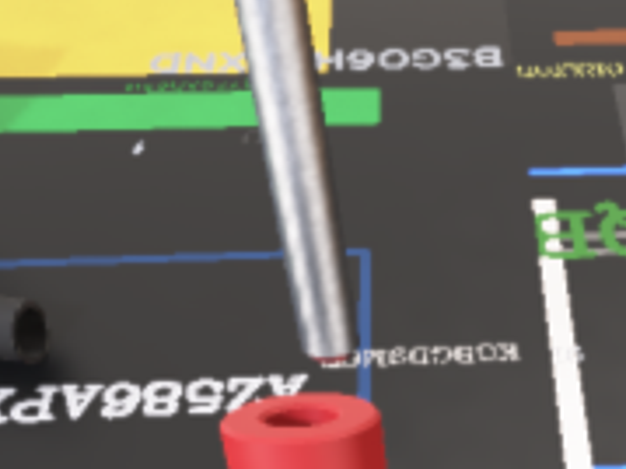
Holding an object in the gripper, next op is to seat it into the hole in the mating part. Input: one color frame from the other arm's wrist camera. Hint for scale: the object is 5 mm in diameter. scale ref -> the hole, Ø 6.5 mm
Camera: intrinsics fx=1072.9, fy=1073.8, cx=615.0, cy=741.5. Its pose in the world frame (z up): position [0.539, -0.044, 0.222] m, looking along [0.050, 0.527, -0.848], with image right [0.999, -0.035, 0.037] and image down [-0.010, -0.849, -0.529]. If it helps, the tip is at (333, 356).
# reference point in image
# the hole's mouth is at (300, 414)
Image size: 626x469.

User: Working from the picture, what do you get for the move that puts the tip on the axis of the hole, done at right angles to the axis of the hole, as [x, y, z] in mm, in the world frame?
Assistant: [-3.4, -0.7, 0.3]

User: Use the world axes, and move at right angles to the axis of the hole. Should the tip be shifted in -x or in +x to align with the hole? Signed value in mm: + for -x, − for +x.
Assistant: 3.4

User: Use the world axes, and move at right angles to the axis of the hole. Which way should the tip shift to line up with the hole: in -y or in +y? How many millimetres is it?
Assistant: -y, 0.7 mm

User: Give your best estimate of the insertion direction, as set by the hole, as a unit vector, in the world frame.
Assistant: [0.02, -0.41, -0.91]

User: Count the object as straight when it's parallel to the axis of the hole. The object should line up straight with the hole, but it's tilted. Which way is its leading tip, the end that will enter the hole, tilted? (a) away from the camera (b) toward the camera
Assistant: a

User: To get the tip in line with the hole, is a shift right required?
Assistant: no
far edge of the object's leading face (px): (331, 349)
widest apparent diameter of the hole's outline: 75 px
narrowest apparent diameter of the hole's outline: 22 px
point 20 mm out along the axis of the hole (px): (259, 158)
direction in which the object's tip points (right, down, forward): [0.00, 0.75, 0.66]
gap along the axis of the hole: 4.8 mm
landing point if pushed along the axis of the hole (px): (340, 411)
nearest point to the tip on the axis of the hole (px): (291, 358)
